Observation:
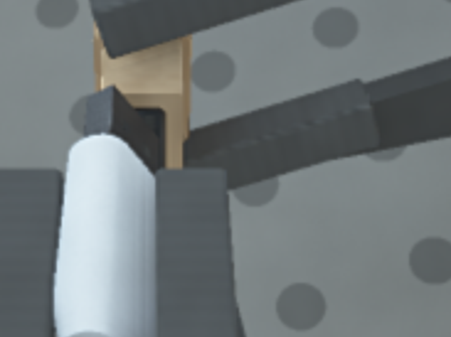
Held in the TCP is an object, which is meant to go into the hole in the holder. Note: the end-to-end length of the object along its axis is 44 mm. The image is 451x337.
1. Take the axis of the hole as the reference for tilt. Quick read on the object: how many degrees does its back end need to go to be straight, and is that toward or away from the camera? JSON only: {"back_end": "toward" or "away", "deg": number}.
{"back_end": "toward", "deg": 2.0}
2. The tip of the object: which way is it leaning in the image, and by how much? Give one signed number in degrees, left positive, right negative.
-1.7°
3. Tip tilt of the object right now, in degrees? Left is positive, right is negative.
-1.7°
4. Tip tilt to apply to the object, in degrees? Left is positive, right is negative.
+1.7°
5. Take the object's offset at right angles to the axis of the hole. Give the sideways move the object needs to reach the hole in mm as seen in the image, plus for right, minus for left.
+3 mm
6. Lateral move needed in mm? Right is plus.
3 mm
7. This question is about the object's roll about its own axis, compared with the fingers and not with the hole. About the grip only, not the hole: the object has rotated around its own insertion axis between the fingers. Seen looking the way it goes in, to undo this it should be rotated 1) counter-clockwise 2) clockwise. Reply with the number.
2
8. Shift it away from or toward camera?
Away
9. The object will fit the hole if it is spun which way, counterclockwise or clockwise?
clockwise
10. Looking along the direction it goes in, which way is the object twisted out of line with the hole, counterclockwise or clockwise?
It's twisted 31.9° counterclockwise out of line.
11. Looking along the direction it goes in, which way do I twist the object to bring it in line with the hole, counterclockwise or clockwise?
Twist it 31.9° clockwise.
